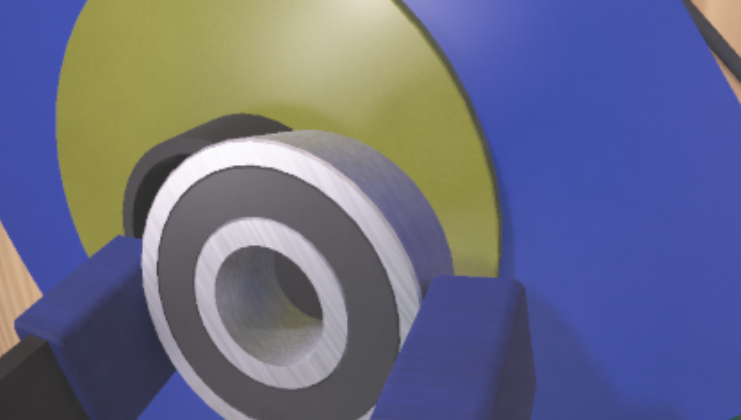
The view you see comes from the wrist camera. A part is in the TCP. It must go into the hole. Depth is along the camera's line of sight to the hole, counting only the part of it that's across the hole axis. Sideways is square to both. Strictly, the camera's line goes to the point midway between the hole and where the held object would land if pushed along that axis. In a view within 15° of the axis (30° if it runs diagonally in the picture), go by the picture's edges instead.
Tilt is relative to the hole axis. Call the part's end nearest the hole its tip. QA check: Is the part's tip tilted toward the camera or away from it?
The tip is tilted 9° away from the camera.
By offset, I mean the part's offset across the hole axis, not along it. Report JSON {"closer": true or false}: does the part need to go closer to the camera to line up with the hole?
{"closer": false}
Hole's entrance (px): (215, 264)
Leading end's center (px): (320, 271)
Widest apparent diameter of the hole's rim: 231 px
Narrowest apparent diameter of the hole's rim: 149 px
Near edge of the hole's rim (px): (275, 204)
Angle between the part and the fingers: 17°
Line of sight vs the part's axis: 30°
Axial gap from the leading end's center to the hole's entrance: 9.4 mm
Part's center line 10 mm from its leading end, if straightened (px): (279, 317)
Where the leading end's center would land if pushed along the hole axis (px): (351, 236)
